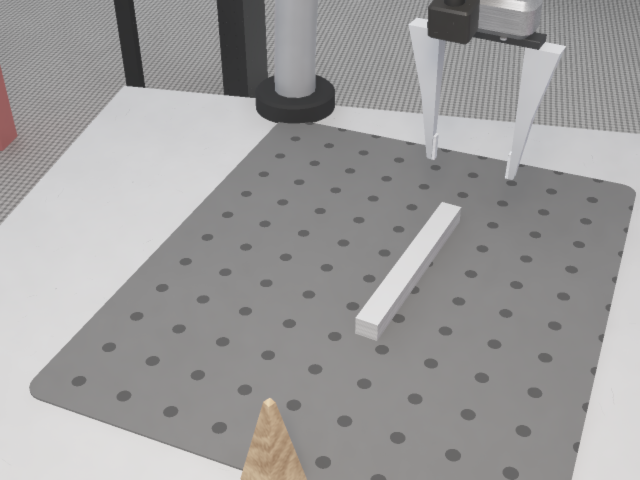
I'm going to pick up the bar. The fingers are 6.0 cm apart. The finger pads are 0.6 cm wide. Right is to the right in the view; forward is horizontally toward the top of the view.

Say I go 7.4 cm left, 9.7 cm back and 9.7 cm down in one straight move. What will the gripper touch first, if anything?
The table
